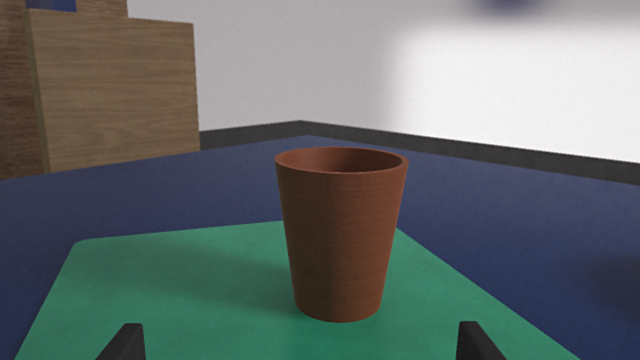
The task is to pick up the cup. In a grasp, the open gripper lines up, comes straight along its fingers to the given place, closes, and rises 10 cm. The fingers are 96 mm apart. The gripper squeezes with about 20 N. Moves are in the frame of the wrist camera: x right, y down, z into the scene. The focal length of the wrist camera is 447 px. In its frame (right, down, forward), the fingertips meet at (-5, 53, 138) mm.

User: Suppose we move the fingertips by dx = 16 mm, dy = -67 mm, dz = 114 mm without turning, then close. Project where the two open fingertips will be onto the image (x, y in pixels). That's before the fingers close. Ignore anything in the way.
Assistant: (253, 154) and (423, 155)

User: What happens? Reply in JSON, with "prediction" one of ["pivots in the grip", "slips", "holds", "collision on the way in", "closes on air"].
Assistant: {"prediction": "holds"}
